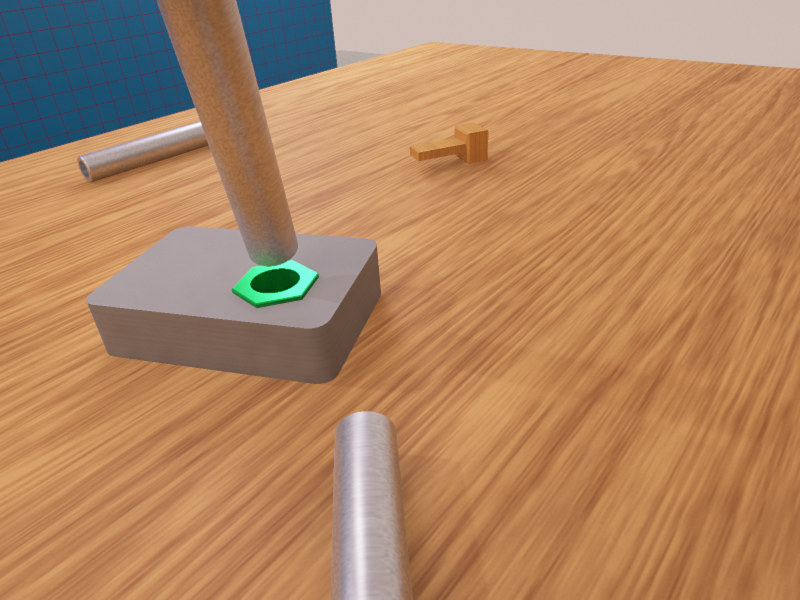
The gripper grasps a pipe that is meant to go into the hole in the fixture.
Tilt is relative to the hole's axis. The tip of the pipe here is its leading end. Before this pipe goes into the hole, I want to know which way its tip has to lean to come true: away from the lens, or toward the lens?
Toward the lens

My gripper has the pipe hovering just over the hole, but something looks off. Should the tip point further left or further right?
Further left.

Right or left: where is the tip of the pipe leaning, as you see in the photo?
right

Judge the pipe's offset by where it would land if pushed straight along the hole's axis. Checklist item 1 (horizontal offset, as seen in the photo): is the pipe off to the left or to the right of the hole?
Right

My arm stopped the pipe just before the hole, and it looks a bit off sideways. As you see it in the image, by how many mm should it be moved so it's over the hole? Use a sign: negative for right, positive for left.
+1.3 mm
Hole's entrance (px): [275, 280]
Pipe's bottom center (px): [273, 247]
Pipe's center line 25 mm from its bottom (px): [255, 191]
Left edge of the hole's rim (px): [250, 285]
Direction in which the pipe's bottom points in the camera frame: [0.04, 0.61, 0.79]
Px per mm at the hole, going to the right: 3.0
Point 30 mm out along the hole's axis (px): [259, 198]
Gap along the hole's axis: 12.0 mm
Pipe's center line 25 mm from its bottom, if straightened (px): [259, 176]
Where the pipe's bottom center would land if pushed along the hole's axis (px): [279, 278]
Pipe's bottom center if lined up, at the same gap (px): [269, 249]
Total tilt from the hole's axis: 20 degrees
